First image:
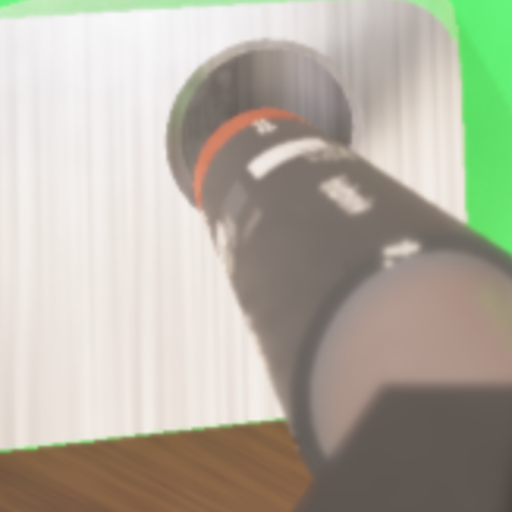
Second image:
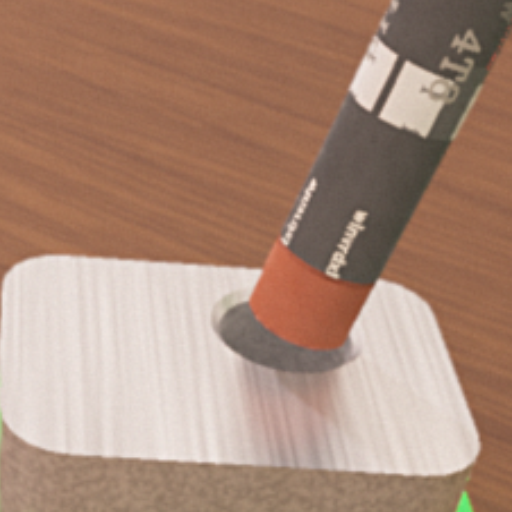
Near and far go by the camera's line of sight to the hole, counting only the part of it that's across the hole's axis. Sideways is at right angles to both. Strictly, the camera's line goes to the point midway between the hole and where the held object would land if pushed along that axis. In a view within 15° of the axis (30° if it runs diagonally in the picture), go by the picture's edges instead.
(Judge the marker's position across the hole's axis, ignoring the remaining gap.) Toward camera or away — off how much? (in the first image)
4.0 mm away from the camera.
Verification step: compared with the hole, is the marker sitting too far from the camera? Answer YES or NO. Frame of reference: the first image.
YES
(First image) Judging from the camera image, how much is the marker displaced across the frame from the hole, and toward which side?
2.6 mm toward the right
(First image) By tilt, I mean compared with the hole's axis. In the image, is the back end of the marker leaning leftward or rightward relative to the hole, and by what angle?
Rightward, 9.5°
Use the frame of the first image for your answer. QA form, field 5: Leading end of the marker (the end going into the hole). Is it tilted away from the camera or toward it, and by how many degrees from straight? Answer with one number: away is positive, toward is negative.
12.5°
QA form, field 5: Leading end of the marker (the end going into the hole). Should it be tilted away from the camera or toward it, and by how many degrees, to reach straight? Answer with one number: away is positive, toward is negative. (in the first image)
-12.5°
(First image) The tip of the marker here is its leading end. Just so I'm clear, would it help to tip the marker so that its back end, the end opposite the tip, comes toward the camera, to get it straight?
No
